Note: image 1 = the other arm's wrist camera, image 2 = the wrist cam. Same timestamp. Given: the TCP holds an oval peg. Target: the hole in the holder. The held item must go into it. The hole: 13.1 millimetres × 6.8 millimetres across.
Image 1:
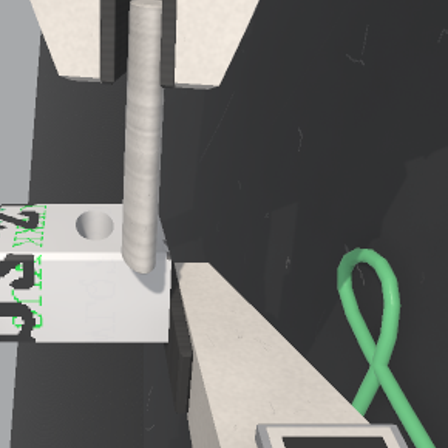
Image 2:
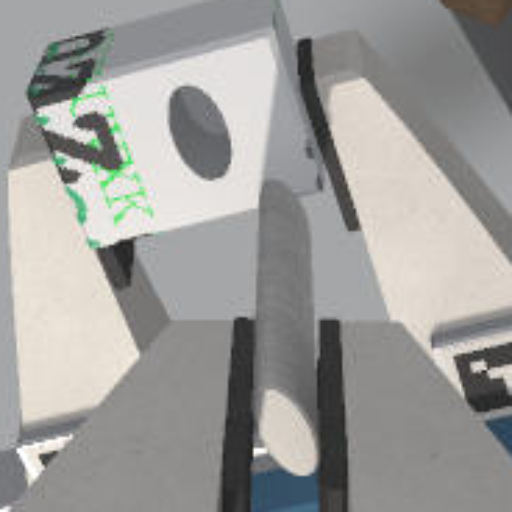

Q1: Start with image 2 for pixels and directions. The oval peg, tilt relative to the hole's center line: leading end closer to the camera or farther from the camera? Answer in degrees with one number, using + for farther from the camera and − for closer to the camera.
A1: +0.2
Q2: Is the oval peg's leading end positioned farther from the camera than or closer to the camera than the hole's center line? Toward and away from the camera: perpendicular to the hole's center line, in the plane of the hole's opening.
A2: Farther
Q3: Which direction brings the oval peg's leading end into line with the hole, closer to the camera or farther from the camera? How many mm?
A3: Closer, 10.3 mm
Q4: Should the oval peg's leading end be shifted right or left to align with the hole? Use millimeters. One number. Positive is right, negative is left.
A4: -11.2
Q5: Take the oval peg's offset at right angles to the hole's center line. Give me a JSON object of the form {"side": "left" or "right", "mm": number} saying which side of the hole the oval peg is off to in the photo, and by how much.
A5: {"side": "right", "mm": 11.2}
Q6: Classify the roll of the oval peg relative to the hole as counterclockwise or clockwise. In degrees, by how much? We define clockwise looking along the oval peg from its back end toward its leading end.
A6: Counterclockwise, 4.9 degrees
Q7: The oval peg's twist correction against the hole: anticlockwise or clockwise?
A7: The twist correction is clockwise.
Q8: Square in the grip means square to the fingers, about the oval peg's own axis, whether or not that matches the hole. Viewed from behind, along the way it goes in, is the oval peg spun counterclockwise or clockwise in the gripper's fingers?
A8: counterclockwise
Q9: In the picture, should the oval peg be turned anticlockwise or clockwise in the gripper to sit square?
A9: clockwise
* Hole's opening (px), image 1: (94, 224)
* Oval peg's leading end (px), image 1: (138, 258)
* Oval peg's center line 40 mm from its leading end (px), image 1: (148, 6)
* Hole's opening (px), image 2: (199, 133)
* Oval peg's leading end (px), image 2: (285, 216)
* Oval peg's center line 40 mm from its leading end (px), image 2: (286, 427)
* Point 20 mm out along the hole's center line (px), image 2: (186, 217)
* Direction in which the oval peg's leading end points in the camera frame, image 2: [-0.02, -0.40, 0.92]
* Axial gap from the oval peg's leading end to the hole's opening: 0.2 mm
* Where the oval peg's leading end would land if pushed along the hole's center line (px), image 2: (285, 215)
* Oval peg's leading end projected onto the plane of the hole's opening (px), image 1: (138, 259)
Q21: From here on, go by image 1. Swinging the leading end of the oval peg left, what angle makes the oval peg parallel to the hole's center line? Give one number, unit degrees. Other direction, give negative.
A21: -0.7
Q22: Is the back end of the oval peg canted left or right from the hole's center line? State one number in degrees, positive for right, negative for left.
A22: +0.7
